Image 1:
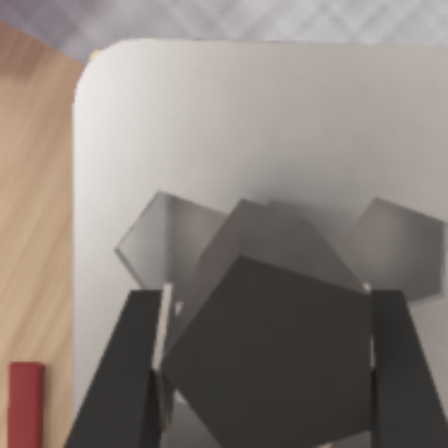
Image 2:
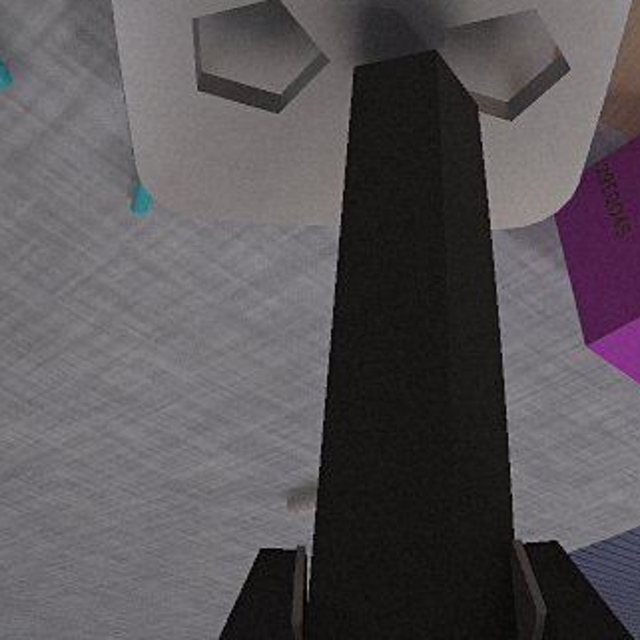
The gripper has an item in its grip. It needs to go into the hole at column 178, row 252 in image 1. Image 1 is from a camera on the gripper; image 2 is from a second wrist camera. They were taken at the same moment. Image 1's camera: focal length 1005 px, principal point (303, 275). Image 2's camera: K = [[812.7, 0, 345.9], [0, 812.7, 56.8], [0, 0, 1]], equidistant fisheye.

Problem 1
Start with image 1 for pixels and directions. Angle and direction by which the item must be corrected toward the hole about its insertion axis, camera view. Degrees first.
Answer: 2° clockwise
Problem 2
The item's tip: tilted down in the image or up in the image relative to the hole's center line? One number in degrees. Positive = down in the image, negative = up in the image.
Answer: 0
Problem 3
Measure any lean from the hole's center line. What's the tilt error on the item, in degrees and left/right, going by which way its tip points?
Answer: 3° left
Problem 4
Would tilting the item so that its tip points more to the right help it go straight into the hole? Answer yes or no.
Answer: yes
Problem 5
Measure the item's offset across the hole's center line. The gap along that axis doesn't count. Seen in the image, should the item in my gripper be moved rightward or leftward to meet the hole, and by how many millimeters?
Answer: Leftward, 20.8 mm
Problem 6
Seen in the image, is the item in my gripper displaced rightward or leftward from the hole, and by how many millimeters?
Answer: Rightward, 20.8 mm
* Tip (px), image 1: (260, 254)
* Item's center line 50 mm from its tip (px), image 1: (264, 284)
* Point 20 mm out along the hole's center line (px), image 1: (167, 261)
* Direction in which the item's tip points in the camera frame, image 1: [-0.06, -0.13, 0.99]
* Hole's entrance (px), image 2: (500, 67)
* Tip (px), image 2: (409, 102)
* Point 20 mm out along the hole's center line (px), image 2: (515, 126)
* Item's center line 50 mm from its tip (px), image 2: (409, 297)
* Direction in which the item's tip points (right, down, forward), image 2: [0.06, -0.58, 0.81]
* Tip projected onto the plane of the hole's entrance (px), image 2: (405, 68)
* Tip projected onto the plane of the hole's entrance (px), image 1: (262, 249)
